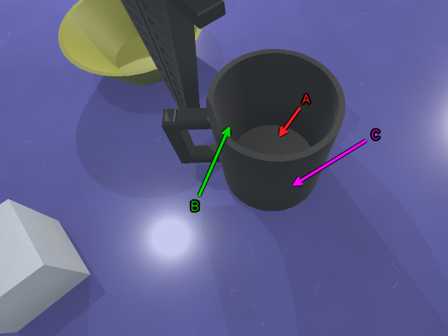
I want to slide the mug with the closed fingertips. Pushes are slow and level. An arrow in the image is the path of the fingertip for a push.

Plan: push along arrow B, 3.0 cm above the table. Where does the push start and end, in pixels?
From (199, 195) to (228, 128)

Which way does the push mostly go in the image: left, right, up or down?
up

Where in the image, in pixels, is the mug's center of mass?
(264, 142)

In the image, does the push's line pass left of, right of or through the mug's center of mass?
Left of it

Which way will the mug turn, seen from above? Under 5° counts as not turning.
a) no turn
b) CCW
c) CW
c
